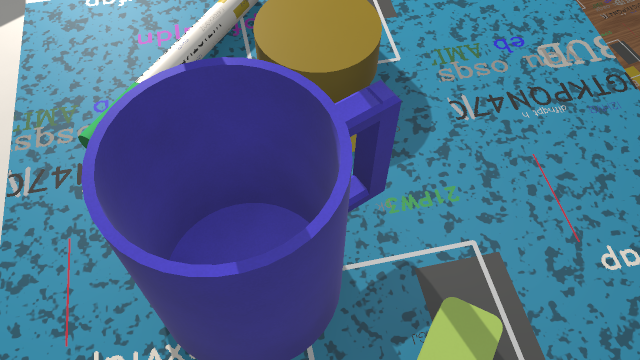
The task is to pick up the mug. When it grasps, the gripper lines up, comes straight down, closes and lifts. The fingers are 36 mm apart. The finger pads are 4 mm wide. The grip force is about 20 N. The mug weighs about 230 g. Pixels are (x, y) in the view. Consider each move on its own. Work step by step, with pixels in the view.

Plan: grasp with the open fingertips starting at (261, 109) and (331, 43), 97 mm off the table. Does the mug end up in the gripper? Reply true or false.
Way in: clear.
Between the pads: nothing. They close 3 mm short of it.
Answer: false

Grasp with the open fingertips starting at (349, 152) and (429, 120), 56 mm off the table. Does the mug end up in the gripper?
Way in: a finger hits the mug at (328, 96).
Answer: No.
